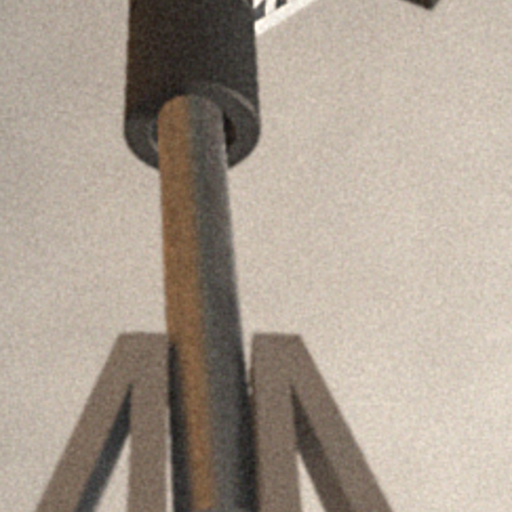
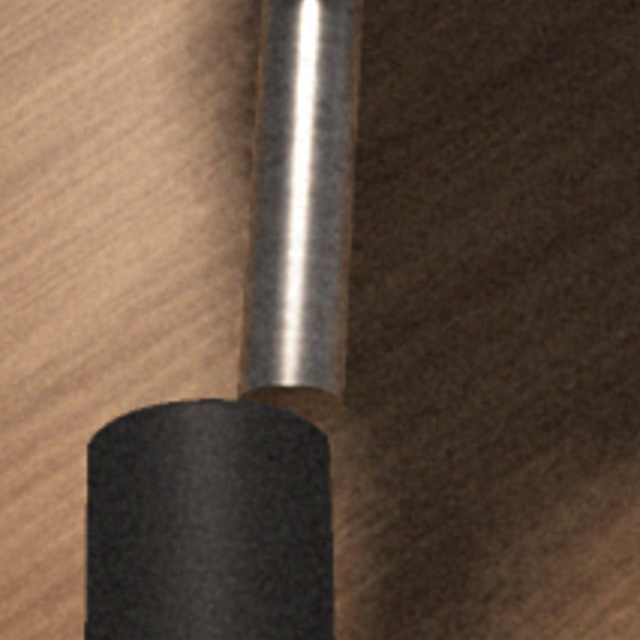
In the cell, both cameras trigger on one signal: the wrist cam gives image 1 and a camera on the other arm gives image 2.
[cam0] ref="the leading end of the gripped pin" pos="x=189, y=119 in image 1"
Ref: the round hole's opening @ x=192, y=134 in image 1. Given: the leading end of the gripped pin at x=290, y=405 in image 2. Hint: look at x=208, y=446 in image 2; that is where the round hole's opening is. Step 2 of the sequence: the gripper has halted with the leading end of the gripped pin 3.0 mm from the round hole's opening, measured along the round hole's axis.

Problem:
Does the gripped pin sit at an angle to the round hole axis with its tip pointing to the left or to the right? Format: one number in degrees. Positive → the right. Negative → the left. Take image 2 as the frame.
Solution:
-4
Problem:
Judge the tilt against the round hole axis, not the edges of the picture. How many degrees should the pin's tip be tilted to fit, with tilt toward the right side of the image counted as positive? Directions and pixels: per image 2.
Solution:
4°
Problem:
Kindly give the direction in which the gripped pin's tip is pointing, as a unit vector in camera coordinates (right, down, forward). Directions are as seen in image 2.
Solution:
[-0.07, 0.98, -0.20]
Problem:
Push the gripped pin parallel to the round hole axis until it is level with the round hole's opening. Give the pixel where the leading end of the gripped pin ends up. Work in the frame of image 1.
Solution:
x=189, y=99
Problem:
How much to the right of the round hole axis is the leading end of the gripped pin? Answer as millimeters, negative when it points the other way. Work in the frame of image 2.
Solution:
5.3
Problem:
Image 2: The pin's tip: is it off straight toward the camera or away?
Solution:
Away, by 2°.
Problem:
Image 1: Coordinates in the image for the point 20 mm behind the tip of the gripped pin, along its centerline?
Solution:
x=199, y=261
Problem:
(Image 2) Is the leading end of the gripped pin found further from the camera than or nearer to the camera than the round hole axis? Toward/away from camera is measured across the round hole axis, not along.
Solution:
further
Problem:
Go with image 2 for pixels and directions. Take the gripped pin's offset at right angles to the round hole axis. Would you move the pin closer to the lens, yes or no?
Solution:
Yes
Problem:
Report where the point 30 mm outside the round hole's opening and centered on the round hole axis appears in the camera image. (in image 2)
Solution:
x=205, y=38
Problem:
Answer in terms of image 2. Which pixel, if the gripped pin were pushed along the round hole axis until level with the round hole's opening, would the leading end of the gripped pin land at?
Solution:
x=291, y=448
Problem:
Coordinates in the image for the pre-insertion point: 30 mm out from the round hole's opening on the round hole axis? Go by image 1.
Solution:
x=193, y=363
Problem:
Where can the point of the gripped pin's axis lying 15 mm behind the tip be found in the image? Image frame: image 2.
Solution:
x=302, y=193
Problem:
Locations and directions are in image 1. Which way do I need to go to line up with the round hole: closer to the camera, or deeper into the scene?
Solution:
Deeper into the scene.
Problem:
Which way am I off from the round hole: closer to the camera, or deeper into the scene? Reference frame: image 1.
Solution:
Closer to the camera.
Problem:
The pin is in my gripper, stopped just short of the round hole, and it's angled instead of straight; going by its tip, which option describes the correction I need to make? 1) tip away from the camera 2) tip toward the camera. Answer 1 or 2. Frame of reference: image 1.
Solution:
2
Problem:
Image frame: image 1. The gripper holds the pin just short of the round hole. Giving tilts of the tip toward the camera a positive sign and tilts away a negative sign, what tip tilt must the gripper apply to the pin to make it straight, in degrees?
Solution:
+4°
